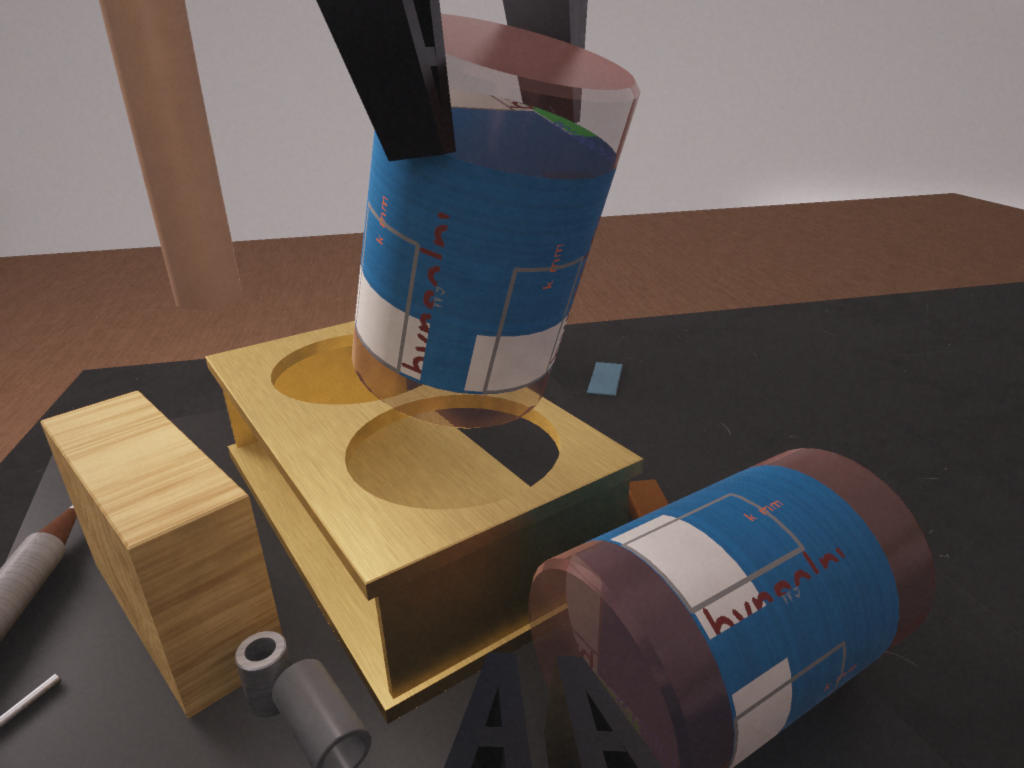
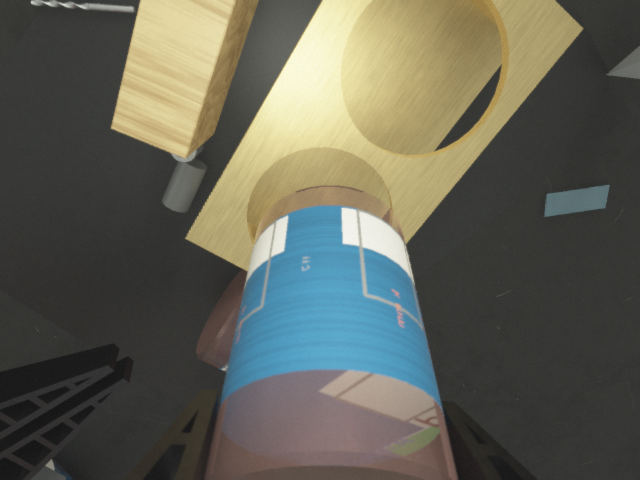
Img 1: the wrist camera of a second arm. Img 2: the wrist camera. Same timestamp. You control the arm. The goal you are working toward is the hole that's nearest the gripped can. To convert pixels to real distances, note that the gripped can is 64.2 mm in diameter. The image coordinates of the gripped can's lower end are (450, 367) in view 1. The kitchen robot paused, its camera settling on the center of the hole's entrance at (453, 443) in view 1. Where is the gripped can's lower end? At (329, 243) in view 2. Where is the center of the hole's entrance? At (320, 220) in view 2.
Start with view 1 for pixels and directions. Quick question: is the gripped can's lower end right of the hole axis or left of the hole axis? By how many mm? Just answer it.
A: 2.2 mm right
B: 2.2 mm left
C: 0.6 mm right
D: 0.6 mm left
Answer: C
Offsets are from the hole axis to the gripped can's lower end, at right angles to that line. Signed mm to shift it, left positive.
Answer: 0.6 mm
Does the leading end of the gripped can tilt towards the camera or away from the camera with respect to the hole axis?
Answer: away
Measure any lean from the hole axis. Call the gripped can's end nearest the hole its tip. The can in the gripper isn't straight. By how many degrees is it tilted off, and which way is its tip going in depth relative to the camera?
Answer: 11.7°, tip away from the camera
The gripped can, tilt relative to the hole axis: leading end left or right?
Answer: left
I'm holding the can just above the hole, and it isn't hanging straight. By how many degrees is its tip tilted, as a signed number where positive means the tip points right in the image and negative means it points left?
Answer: -12.8°
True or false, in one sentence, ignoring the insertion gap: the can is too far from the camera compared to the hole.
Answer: True, it is too far from the camera.
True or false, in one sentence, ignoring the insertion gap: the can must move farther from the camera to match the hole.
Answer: False, it must not move farther from the camera.
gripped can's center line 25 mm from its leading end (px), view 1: (463, 303)
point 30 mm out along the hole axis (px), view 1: (448, 365)
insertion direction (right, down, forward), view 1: [0.02, 0.89, 0.45]
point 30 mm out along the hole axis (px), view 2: (324, 246)
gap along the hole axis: 28.3 mm
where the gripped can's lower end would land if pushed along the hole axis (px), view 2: (324, 219)
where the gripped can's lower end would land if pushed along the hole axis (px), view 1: (455, 440)
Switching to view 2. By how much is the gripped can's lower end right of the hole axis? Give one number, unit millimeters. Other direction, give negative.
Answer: 2.3
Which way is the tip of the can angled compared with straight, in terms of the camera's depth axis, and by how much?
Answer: Toward the camera, 16.0°
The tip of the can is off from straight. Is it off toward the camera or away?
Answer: toward
